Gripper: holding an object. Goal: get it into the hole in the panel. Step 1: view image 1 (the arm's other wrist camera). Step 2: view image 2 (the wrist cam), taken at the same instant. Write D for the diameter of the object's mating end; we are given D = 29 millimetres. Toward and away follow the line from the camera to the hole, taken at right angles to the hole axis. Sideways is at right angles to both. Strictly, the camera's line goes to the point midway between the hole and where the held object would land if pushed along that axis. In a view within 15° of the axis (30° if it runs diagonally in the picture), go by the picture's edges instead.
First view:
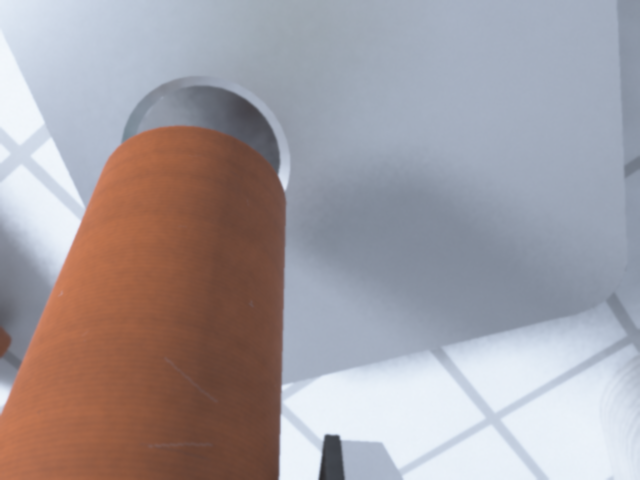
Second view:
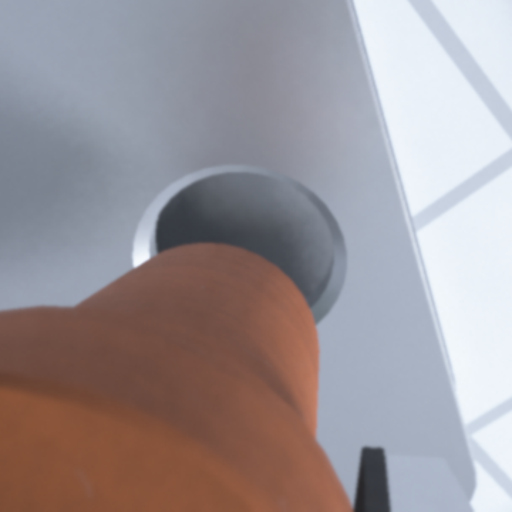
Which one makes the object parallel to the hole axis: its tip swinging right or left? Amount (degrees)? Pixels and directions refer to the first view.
Right, 11 degrees

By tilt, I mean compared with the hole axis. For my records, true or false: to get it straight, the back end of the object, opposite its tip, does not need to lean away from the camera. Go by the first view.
True

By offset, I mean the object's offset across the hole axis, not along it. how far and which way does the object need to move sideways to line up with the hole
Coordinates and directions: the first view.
1.8 mm left

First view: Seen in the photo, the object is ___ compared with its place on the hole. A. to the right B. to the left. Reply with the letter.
A

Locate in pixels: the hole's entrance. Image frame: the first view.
(206, 162)

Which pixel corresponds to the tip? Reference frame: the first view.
(195, 203)

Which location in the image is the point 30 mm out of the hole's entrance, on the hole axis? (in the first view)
(174, 216)

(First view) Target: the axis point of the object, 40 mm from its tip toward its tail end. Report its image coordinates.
(145, 448)

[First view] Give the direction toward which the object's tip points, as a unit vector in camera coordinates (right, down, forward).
[-0.03, -0.70, 0.71]

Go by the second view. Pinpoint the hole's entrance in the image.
(240, 262)

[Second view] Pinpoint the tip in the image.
(206, 355)

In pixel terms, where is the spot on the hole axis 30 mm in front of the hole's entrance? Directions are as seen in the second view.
(215, 387)

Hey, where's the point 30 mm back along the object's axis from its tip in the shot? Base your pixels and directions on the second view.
(154, 446)

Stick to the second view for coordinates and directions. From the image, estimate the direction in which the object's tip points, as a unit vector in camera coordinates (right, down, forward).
[-0.04, -0.03, 1.00]

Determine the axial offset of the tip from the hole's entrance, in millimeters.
23.7 mm

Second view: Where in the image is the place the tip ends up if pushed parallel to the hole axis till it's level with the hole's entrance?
(228, 261)

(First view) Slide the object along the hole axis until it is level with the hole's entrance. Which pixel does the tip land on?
(216, 163)

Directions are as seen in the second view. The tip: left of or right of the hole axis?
Left

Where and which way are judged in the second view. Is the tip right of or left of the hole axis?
Left
